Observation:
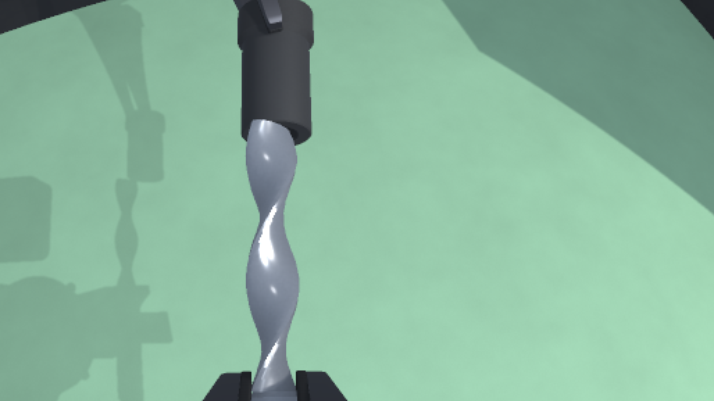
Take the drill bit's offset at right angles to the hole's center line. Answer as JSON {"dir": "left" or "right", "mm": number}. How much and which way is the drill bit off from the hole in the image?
{"dir": "left", "mm": 1.4}
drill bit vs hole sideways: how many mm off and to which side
1.4 mm, left
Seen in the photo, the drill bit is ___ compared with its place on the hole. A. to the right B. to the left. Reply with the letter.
B
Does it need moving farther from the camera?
Yes.
